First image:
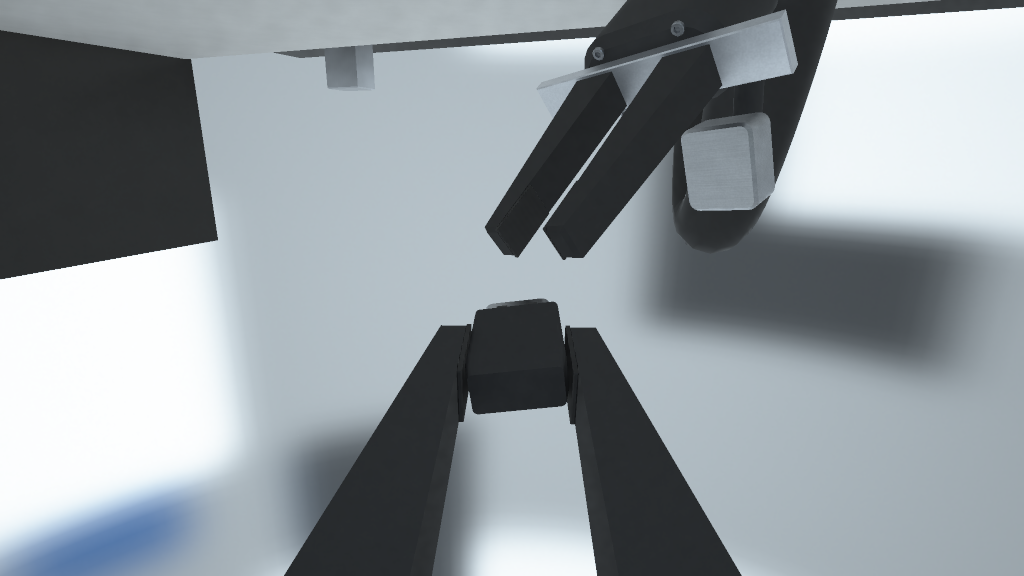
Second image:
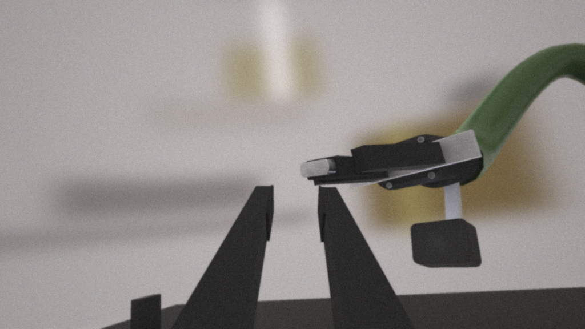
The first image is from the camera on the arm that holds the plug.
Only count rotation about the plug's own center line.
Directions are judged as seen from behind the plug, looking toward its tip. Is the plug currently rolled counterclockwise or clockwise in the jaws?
counterclockwise
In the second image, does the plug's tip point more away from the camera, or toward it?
toward
